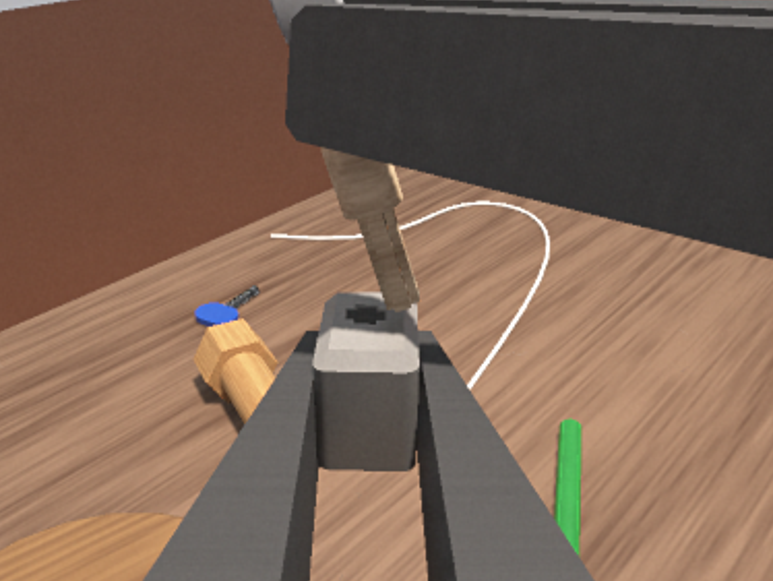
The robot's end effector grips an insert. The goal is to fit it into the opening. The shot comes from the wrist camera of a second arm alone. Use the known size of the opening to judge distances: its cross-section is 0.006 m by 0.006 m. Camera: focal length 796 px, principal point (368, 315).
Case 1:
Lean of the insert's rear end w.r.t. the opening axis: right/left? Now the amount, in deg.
Left, 17°

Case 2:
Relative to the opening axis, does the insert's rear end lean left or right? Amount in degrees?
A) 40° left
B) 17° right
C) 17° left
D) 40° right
C

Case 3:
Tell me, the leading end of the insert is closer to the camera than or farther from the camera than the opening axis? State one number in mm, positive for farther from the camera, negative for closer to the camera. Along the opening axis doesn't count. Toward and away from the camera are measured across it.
0.2

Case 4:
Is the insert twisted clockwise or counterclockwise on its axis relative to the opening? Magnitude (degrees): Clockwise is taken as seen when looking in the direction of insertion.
Can't tell exactly from this view: somewhere between 9° clockwise and 20° counterclockwise. A closer look or another angle would help.

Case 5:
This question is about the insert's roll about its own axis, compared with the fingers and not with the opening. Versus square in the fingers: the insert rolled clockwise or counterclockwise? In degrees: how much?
Can't tell exactly from this view: somewhere between 16° clockwise and 13° counterclockwise. I'd look again from closer, or from another side.

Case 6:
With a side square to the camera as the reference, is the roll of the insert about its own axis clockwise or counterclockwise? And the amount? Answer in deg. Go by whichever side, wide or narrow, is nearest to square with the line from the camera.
Can't tell exactly from this view: somewhere between 23° clockwise and 5° counterclockwise. I'd look again from closer, or from another side.

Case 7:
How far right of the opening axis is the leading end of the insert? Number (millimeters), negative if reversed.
5.7

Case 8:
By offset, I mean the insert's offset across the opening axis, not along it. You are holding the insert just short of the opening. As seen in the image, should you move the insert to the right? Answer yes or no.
No

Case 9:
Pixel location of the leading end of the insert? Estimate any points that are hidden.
(403, 302)

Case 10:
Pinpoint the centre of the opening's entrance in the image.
(366, 314)

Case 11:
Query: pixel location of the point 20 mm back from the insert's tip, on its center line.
(364, 180)

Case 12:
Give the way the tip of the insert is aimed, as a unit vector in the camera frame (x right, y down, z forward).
[0.29, 0.86, 0.42]

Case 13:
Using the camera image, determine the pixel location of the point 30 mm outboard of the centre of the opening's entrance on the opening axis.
(365, 117)

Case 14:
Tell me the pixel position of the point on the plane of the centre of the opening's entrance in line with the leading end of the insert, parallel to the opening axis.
(403, 313)
